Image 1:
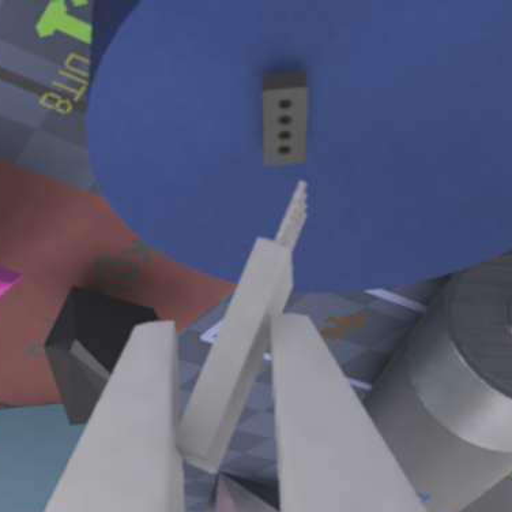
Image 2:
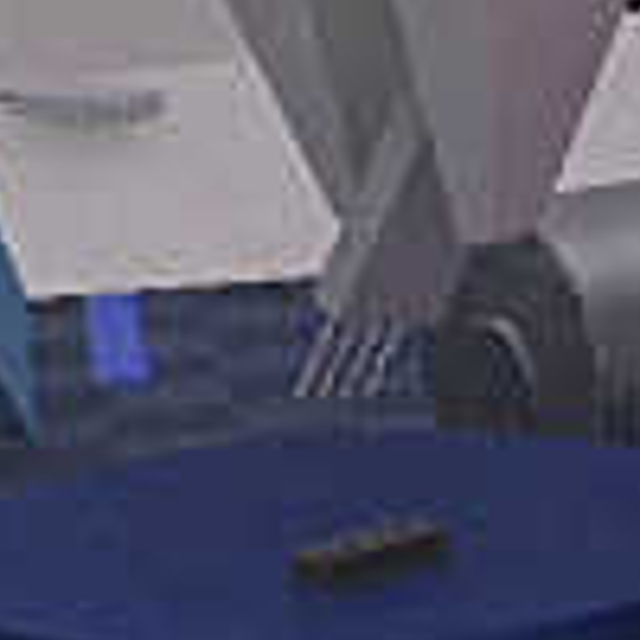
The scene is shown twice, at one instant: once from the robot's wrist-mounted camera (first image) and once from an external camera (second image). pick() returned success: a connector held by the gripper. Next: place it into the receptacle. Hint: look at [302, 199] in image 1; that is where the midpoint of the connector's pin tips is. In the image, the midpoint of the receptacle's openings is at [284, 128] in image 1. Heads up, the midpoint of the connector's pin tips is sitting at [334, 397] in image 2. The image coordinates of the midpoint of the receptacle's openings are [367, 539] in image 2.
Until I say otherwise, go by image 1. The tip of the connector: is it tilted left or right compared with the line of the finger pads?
Right

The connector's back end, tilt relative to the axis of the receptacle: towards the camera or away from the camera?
Away

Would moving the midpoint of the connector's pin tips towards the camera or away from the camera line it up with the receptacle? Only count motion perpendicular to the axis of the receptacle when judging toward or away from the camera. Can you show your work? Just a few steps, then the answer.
Image 1: tip at [302, 199], receptacle at [284, 128]
Image 2: tip at [334, 397], receptacle at [367, 539]
Let g be the gap along the axis, d the offset away from image 1's camera, and s the offset to the right in image 1
s ≈ 1.2 mm
In image 1 it looks 7.7 mm out along the axis: 0.73 g + 0.68 d - 0.01 s = 7.7
In image 2 it looks 11.3 mm out along the axis: 0.97 g + 0.19 d + 0.17 s = 11.3
Solving: g = 11.7 mm, d = -1.2 mm
Answer: Away

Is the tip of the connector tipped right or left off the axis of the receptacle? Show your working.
Tip at [302, 199]
30 mm back along its center line: [196, 455]
If it were straight, that would be at [331, 461]
The difference has a component of 138.5 px left
At about 10.45 px/mm, that's 138.5 / 10.45 = 13.3 mm
Its back end leans asin(13.3 / 30) = 26° that way, so its tip points right
Answer: Right
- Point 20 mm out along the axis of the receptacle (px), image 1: [299, 270]
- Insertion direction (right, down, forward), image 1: [0.00, -0.86, 0.50]
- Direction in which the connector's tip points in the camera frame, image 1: [0.40, -0.89, 0.21]
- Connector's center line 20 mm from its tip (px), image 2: [435, 176]
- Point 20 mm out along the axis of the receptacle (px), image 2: [350, 291]
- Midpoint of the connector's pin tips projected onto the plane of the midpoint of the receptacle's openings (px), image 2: [344, 541]
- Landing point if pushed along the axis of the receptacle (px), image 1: [293, 119]

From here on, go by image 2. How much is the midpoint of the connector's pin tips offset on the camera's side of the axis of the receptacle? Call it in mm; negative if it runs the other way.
0.2

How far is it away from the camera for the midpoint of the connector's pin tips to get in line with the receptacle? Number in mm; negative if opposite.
0.2
